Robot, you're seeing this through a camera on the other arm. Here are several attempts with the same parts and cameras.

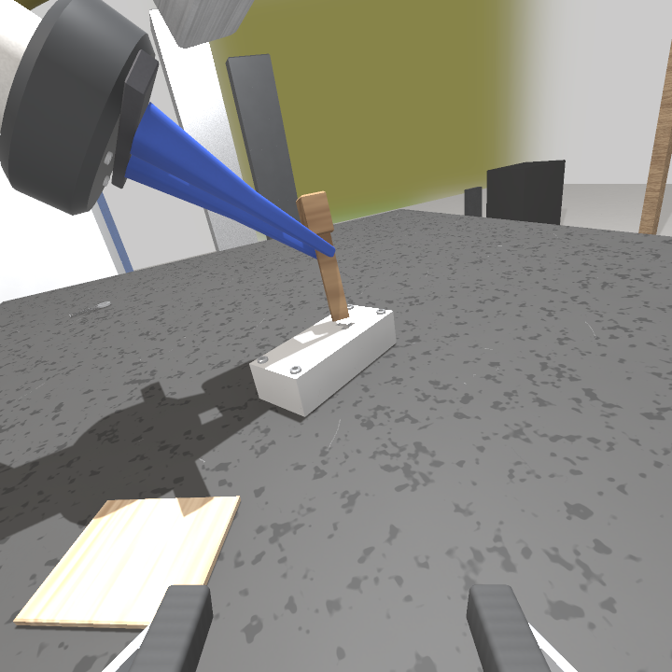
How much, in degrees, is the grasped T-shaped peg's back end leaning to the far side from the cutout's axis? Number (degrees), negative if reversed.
+12
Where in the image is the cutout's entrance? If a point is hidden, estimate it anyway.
(343, 325)

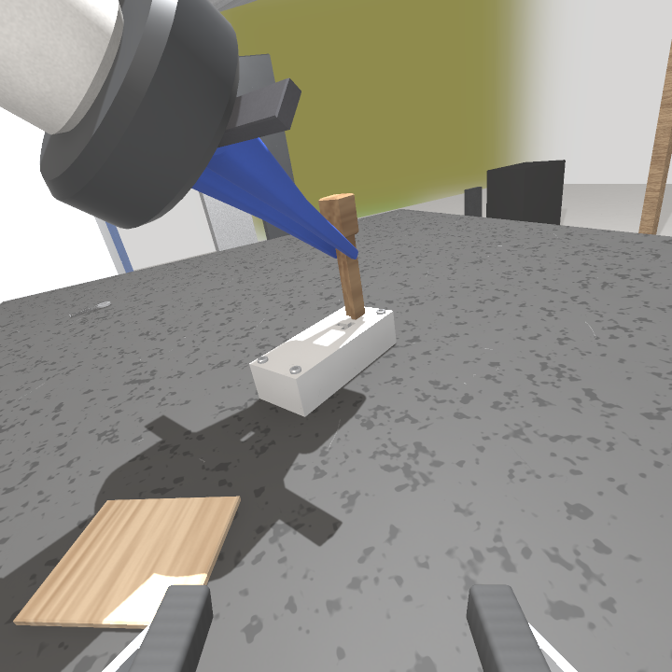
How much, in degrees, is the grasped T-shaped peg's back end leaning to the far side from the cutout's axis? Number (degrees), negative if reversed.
0
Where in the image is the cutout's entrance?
(343, 325)
